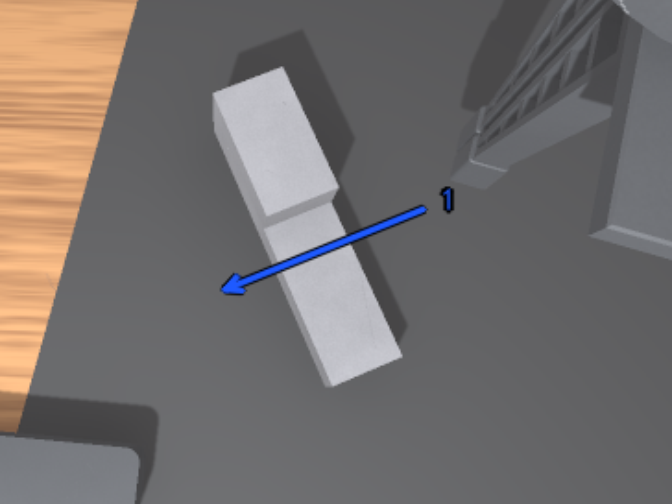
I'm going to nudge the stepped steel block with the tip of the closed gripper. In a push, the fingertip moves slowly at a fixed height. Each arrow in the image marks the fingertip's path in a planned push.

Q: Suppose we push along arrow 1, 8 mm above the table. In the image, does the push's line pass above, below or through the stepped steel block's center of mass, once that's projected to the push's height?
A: Below it

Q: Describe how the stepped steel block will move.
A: It slides, and turns clockwise by about 55° (seen from above).
